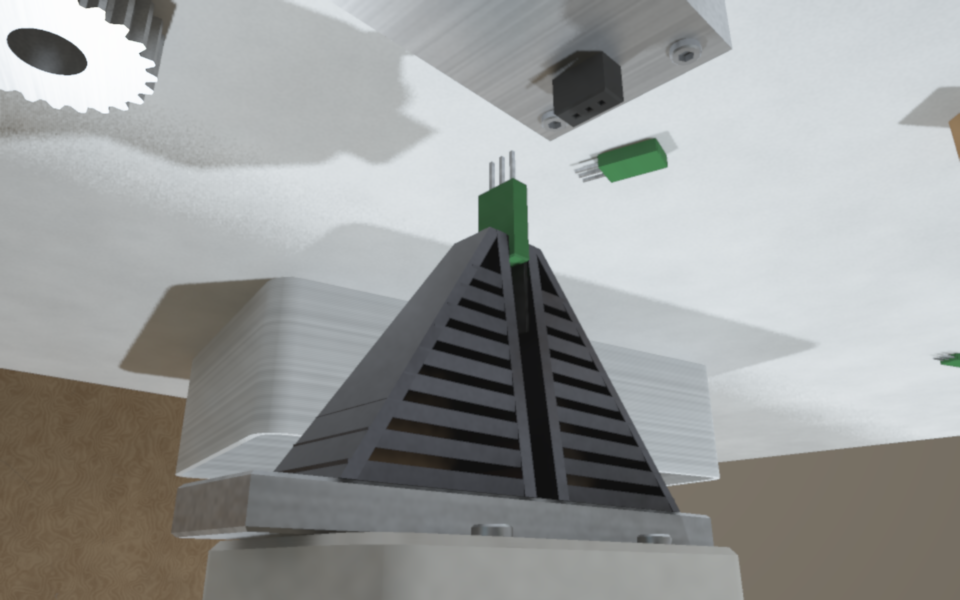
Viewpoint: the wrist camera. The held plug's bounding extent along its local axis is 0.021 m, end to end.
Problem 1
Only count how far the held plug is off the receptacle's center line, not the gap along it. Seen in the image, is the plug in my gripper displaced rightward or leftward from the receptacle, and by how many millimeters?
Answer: Leftward, 15 mm
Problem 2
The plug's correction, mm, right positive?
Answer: 15 mm
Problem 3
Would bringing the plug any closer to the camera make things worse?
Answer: No
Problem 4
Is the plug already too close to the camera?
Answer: No
